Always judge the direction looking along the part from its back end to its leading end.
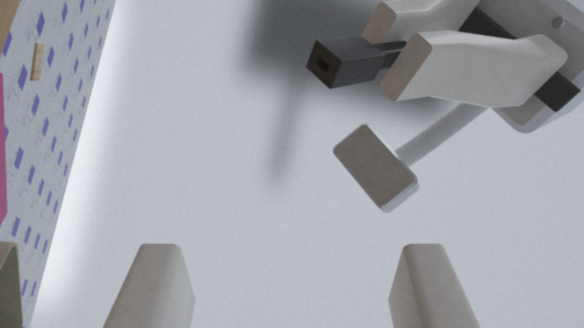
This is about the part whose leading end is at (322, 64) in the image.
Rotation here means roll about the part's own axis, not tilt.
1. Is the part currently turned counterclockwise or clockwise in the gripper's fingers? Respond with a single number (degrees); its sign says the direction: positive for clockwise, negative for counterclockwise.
6.2
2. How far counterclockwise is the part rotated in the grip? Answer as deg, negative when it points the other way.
-6.2
